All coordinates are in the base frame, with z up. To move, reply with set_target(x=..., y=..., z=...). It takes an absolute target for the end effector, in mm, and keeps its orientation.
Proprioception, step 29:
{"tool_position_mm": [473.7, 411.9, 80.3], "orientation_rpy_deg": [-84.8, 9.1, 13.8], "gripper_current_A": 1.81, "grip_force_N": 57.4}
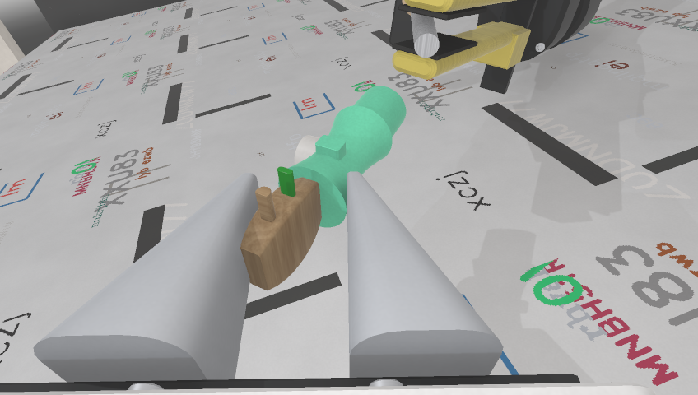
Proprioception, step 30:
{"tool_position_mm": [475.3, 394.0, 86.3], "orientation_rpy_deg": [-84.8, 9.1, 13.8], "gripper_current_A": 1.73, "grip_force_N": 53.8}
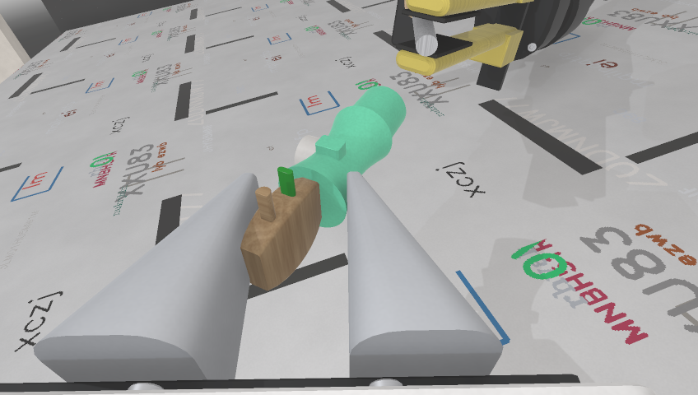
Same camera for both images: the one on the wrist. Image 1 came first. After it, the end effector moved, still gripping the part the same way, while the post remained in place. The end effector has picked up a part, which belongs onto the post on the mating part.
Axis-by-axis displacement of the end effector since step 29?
[1.6, -17.9, 6.0]

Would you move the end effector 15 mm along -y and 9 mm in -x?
set_target(x=466.3, y=379.0, z=86.3)
